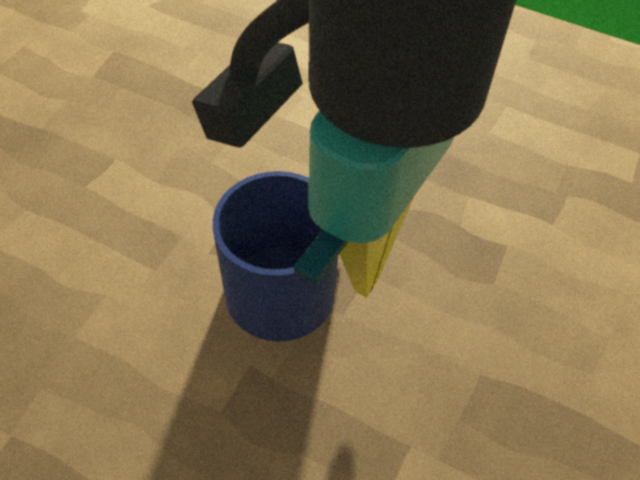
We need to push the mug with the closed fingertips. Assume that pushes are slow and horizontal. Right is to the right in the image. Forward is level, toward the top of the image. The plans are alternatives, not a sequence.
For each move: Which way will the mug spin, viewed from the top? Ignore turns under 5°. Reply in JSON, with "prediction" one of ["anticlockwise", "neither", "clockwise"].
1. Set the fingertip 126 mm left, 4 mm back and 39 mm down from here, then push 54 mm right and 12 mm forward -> {"prediction": "anticlockwise"}
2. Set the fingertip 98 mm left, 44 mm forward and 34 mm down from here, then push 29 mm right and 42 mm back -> {"prediction": "anticlockwise"}
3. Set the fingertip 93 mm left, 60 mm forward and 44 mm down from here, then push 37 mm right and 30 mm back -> {"prediction": "anticlockwise"}
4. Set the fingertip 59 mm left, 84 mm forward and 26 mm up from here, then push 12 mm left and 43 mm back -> {"prediction": "anticlockwise"}
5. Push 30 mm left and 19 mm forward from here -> {"prediction": "neither"}
